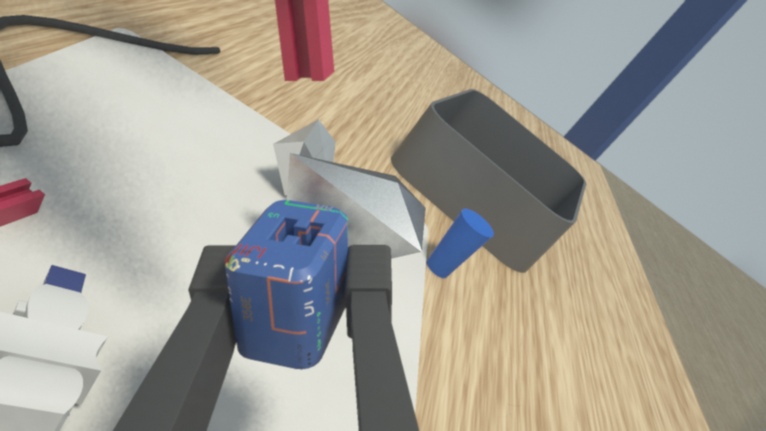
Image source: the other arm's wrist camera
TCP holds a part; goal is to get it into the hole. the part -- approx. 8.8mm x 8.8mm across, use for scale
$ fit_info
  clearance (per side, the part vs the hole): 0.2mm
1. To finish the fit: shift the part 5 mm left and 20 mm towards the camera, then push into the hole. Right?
No. Tilt the part's tail end 4° right and 6° towards the camera, pivoting on its leading end. Twist it 3° clockwise, as seen from its tail end. Then make that move, and guide it straight in.

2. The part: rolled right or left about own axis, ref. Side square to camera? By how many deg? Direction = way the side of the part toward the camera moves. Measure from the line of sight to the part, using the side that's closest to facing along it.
Left, 18°
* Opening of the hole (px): x=296, y=230
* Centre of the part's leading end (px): x=310, y=76
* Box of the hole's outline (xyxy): [268, 216, 323, 244]
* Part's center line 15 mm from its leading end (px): x=302, y=4
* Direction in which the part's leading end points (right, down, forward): [0.05, 0.90, 0.44]
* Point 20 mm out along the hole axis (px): x=291, y=145
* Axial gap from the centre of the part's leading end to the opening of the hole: 27 mm
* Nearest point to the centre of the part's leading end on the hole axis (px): x=289, y=110
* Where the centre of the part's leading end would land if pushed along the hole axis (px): x=314, y=185
